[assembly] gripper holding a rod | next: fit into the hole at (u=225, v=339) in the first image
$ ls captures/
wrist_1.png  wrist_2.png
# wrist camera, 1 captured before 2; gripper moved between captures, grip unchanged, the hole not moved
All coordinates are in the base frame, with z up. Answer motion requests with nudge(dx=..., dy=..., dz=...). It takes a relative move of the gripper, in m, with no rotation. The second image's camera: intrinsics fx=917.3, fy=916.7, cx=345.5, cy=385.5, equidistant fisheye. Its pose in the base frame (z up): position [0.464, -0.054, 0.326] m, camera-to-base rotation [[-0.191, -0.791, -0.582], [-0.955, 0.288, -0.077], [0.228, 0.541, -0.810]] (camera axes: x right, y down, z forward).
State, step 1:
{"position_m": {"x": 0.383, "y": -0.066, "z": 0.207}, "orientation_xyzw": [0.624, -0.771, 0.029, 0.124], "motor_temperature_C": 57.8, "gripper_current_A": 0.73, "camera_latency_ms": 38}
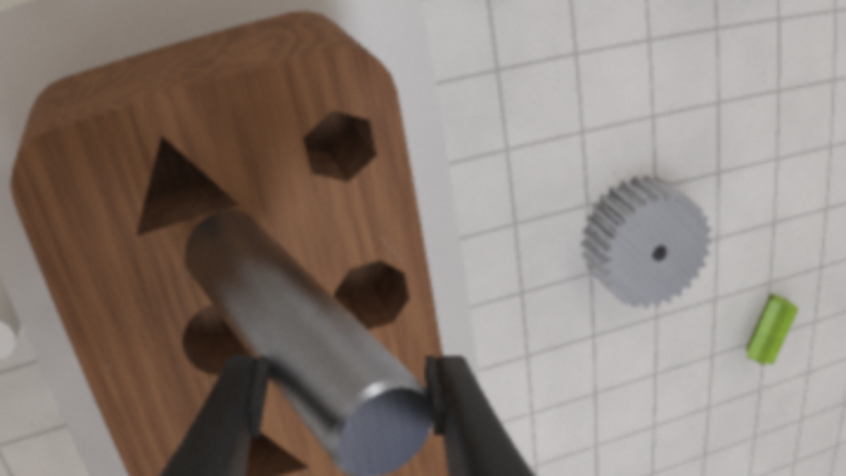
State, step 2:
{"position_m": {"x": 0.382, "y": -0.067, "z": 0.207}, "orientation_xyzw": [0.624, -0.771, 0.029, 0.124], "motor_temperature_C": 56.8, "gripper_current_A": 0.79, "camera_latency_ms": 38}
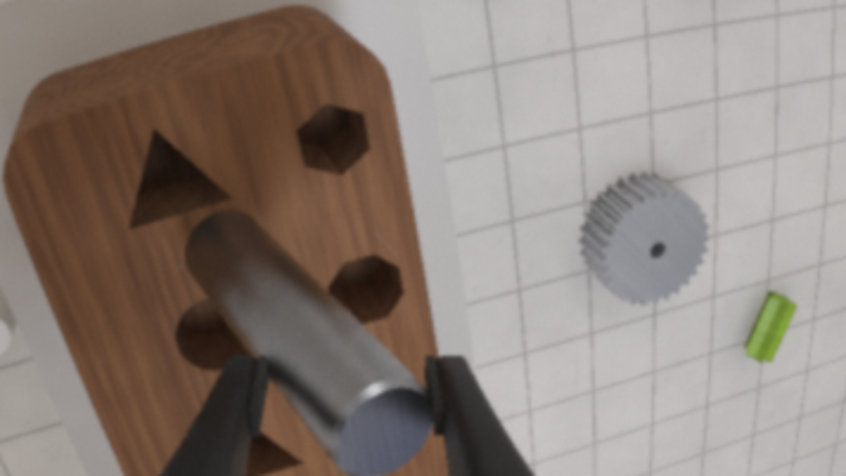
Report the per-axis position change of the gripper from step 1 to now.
{"x": -0.001, "y": -0.001, "z": 0.000}
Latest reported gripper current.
0.79 A
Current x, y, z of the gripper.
{"x": 0.382, "y": -0.067, "z": 0.207}
